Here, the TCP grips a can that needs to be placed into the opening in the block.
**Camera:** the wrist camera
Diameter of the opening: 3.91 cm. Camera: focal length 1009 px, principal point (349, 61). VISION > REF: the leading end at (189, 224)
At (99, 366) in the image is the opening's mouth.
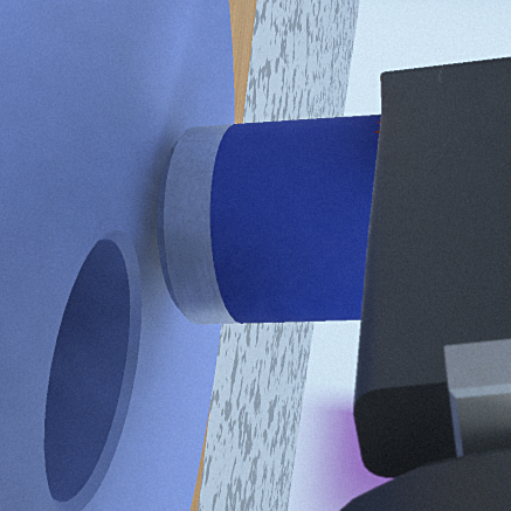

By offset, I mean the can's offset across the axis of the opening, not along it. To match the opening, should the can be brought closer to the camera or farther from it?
Closer
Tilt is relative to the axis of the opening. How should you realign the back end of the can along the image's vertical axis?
Tilt it down
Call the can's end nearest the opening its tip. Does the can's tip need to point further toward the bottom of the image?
No
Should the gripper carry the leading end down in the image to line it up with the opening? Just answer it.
yes
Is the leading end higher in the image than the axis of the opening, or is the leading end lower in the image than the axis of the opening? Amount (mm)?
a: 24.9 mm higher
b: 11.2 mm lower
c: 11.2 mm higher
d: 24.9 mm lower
a
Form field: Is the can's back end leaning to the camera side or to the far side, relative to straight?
The back end leans 7° to the camera side.
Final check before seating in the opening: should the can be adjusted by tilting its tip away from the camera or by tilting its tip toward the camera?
It should be adjusted by tilting its tip 7° toward the camera.
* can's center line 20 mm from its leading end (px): (292, 219)
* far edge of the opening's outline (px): (134, 361)
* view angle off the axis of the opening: 73°
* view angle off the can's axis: 70°
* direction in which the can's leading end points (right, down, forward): [-0.98, 0.07, 0.18]
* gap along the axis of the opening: 4.3 mm
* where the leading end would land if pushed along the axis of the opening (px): (167, 222)
